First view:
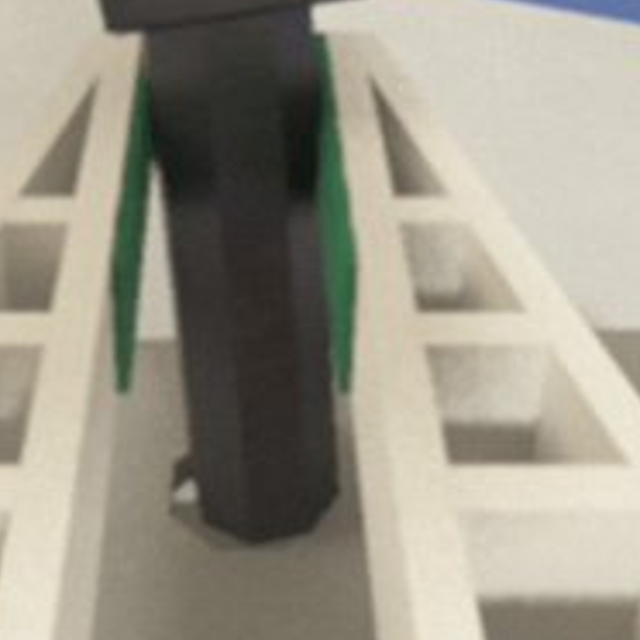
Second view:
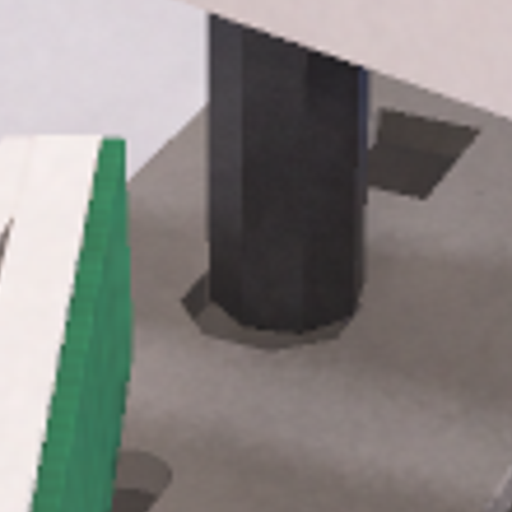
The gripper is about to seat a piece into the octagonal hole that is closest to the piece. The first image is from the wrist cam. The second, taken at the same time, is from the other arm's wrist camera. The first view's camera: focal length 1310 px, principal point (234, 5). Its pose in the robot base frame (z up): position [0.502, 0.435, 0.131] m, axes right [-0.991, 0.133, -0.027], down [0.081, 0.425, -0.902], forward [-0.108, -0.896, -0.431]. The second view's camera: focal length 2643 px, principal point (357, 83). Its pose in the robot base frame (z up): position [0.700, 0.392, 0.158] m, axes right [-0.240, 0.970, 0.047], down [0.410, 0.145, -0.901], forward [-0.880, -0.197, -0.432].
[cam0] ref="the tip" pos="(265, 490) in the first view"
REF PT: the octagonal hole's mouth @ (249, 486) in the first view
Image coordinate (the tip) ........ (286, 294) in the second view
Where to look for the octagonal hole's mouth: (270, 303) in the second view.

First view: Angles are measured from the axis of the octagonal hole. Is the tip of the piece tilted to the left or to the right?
The tip is tilted to the right.
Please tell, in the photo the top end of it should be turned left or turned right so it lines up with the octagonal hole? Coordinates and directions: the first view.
right
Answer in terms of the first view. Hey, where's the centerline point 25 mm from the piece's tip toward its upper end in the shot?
(247, 287)
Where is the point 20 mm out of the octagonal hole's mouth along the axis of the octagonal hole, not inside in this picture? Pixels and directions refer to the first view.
(245, 329)
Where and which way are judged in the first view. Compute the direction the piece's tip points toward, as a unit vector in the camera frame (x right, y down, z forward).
[0.08, 0.90, 0.42]
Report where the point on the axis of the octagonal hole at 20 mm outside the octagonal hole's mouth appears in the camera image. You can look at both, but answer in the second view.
(278, 115)
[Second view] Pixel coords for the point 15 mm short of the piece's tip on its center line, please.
(288, 157)
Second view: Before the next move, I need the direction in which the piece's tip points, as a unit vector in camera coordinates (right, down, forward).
[-0.02, 0.88, 0.47]
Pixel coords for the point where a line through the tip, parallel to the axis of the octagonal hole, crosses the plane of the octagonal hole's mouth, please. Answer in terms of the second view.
(286, 298)
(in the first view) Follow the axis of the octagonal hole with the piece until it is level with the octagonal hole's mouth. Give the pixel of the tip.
(265, 493)
